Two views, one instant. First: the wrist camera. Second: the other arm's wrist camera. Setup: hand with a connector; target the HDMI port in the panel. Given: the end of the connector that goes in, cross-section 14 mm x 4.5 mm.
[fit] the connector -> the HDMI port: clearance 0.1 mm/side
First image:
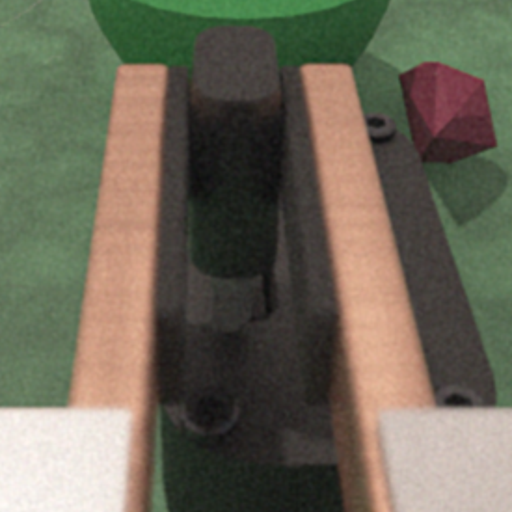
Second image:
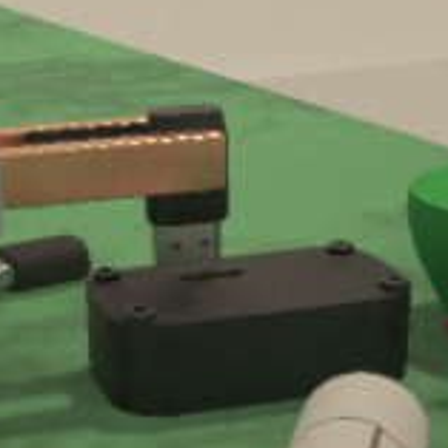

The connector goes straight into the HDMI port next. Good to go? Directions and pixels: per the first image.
No. Move the connector 3.1 mm right and 4.4 mm away from the camera. Then push it straight in.

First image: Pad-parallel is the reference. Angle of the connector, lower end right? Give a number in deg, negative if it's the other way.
0
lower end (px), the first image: (230, 287)
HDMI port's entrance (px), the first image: (256, 278)
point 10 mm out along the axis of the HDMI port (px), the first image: (259, 216)
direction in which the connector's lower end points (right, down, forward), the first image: [0.00, 0.83, 0.56]
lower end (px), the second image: (187, 261)
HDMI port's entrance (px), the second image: (212, 275)
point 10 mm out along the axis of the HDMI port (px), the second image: (211, 229)
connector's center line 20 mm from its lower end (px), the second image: (186, 166)
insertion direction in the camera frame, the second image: [0.04, 0.91, 0.40]
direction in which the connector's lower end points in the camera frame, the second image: [0.04, 0.91, 0.40]
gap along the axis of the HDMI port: 2.5 mm
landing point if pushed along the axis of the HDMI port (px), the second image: (187, 273)
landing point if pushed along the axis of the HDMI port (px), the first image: (230, 303)

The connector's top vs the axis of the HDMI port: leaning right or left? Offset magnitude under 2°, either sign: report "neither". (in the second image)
neither

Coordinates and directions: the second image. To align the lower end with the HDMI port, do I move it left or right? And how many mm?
5.0 mm right

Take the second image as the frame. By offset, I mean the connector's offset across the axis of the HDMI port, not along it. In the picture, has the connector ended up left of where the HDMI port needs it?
Yes

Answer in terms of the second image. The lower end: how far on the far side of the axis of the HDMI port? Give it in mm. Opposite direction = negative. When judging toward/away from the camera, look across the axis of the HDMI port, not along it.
+2.0

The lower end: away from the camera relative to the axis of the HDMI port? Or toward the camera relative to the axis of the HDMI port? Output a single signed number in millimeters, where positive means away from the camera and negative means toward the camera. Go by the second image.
+2.0
